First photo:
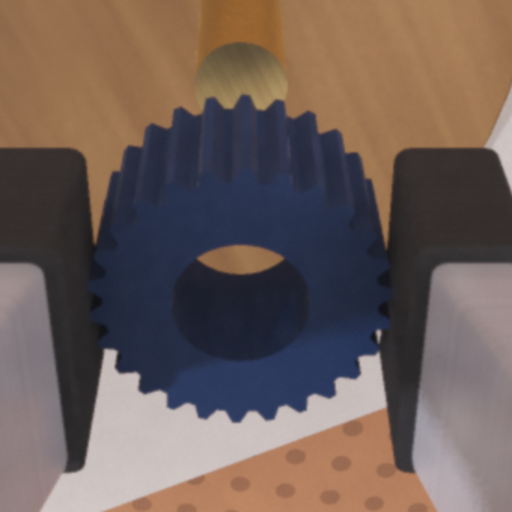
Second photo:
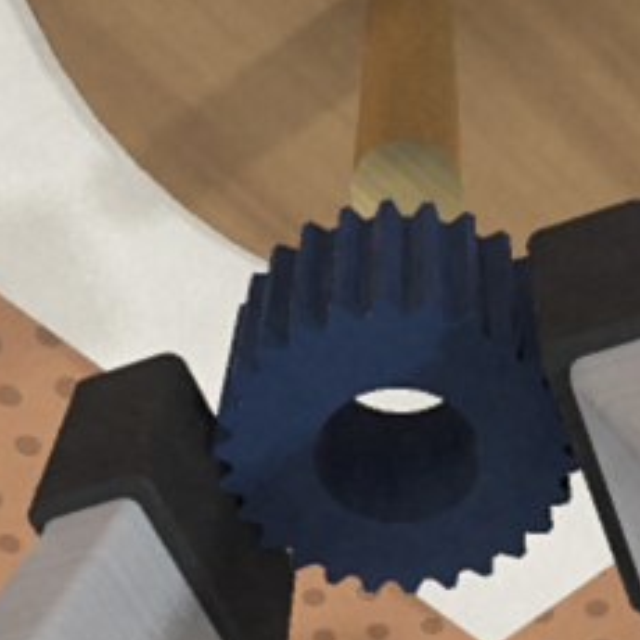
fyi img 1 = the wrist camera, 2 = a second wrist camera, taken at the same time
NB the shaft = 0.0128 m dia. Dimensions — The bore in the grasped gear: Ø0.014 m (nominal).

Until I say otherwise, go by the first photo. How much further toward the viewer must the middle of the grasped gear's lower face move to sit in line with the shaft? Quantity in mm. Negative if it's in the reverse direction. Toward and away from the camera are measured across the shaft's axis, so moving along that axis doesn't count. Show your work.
The first photo: leading end at (240, 221), shaft at (240, 86)
The second photo: leading end at (400, 349), shaft at (407, 191)
Let g be the gap along the axis, d the offset away from the first photo's camera, and s the offset to the right in the first photo
s ≈ -0.1 mm
In the first photo it looks 14.9 mm out along the axis: 0.4 g + 0.92 d = 14.9
In the second photo it looks 14.4 mm out along the axis: 0.44 g - 0.84 d + 0.32 s = 14.4
Solving: g = 34.8 mm, d = 1.1 mm
So: 1.1
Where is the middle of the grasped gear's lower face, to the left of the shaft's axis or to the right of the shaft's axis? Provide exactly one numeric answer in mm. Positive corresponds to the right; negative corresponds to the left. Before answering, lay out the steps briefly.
Leading end at (240, 221), shaft at (240, 86)
Gap along the axis ≈ 34.9 mm
Pushed straight on, it lands at (240, 94)
Its miss has a component of 0.4 px to the left
Scale that way ≈ 7.29 px/mm
Offset = 0.4 / 7.29 = 0.1 mm
So: -0.1
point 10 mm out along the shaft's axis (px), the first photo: (240, 117)
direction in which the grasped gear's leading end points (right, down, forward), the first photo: [-0.01, -0.56, 0.83]
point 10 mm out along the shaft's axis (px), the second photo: (406, 233)
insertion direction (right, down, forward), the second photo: [0.00, -0.61, 0.79]
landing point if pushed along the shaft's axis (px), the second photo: (404, 182)
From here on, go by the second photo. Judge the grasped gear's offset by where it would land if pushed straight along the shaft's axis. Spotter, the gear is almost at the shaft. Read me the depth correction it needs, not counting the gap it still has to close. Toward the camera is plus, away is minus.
-1.1 mm
